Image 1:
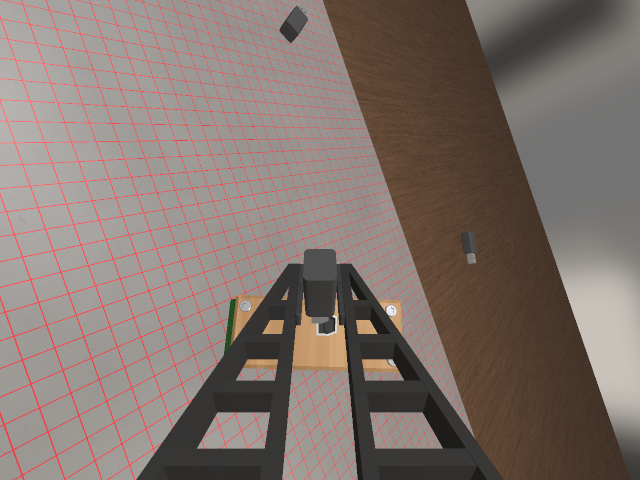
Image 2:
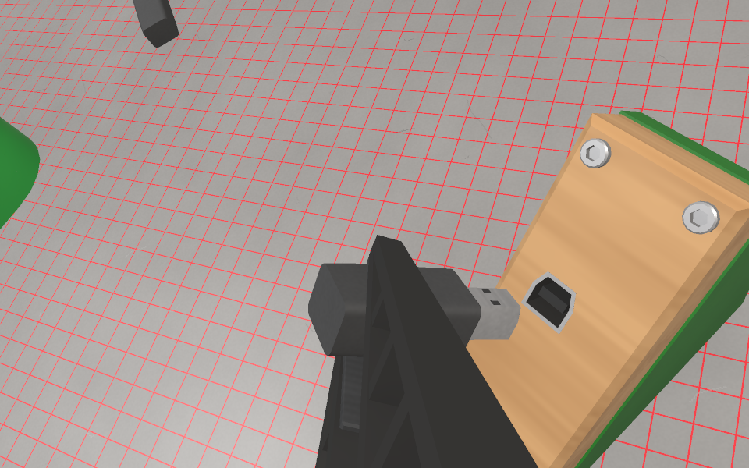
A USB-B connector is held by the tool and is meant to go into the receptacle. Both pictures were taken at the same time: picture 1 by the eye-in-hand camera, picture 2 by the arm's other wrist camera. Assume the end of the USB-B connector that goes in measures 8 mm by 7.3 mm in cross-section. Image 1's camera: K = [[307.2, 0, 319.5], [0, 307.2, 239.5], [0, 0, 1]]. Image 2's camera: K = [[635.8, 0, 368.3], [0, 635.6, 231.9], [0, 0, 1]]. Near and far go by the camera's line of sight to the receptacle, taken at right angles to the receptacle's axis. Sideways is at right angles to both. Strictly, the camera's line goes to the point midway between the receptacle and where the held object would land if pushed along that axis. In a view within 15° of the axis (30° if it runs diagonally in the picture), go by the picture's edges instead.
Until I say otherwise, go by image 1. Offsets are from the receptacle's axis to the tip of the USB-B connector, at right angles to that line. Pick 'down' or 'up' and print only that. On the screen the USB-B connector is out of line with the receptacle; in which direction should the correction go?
down
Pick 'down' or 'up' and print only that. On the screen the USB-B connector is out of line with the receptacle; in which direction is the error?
up
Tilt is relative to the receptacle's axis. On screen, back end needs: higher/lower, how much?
Lower, 21°
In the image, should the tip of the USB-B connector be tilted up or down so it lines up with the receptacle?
up
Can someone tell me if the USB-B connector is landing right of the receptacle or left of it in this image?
It's landing left of it.
